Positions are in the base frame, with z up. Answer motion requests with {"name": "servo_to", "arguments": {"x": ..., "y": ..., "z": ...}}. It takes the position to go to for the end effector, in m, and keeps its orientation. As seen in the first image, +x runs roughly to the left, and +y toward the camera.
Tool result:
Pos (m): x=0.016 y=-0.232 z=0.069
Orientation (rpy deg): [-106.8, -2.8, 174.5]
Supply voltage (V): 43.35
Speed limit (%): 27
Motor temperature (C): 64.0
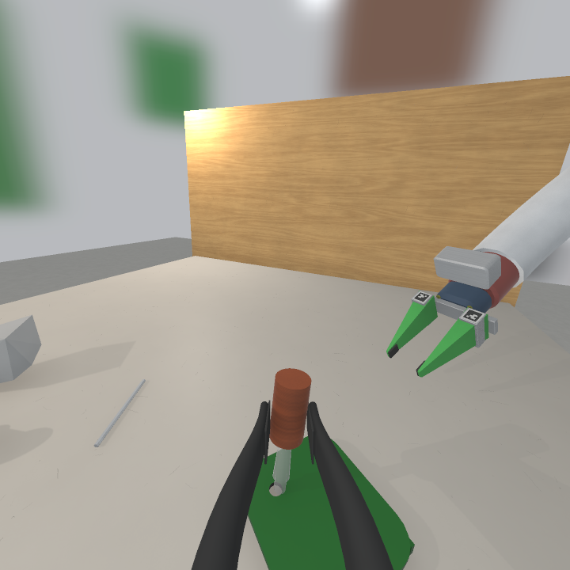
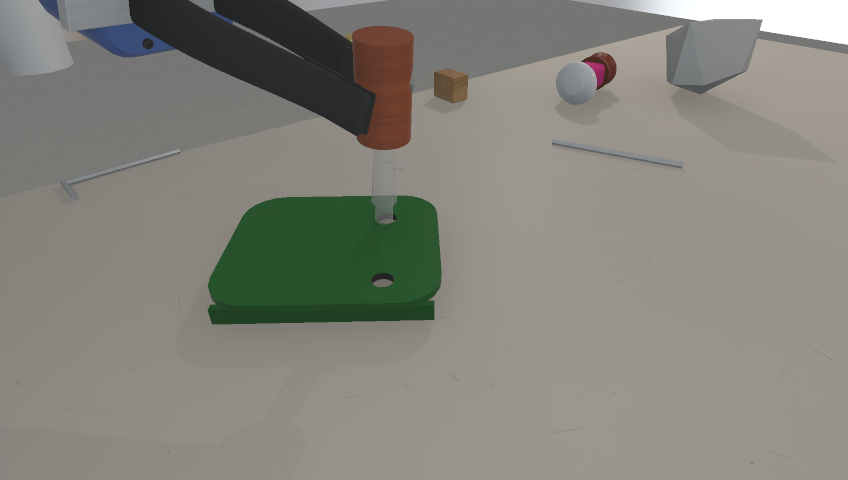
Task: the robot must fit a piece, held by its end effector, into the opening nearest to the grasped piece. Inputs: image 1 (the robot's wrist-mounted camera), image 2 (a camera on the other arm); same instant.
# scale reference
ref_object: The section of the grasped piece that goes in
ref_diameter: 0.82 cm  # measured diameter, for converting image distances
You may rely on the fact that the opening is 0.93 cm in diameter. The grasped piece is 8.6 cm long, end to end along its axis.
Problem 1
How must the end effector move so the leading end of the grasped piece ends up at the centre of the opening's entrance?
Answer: {"name": "servo_to", "arguments": {"x": 0.019, "y": -0.232, "z": 0.068}}

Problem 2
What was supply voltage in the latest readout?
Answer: 43.35 V

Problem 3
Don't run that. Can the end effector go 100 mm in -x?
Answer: {"name": "servo_to", "arguments": {"x": -0.084, "y": -0.232, "z": 0.069}}
